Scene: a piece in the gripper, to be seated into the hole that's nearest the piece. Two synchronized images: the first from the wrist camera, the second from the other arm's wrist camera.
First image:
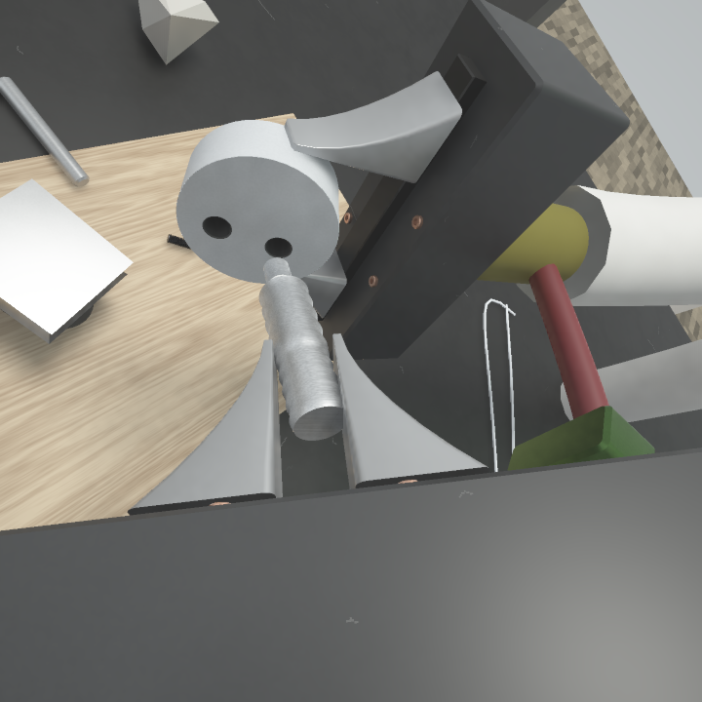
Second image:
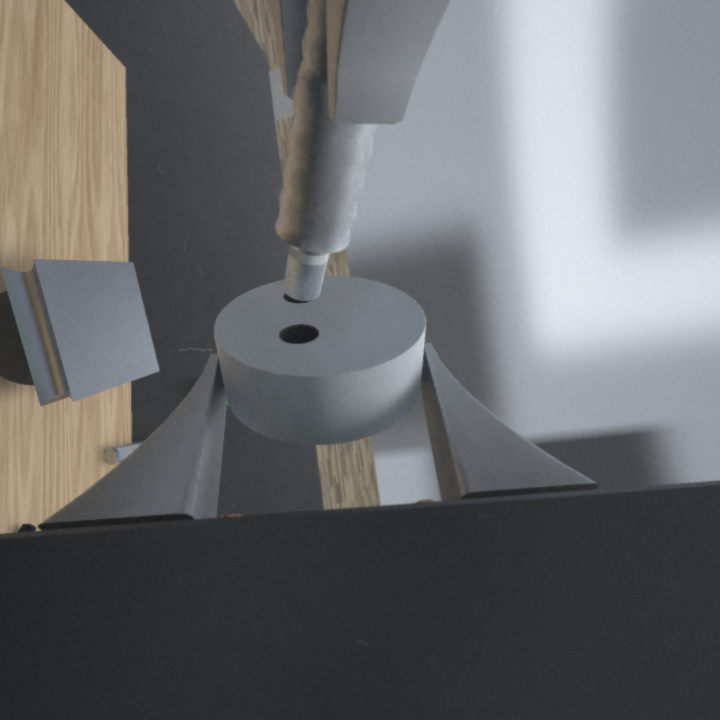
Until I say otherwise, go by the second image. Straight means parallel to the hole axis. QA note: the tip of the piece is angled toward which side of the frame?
Left
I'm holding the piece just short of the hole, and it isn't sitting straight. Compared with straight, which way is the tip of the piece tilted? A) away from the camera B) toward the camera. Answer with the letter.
A
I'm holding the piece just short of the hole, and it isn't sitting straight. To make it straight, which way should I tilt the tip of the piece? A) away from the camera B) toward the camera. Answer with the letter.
B
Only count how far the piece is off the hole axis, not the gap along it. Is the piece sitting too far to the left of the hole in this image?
No
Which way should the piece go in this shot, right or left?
It should go left.
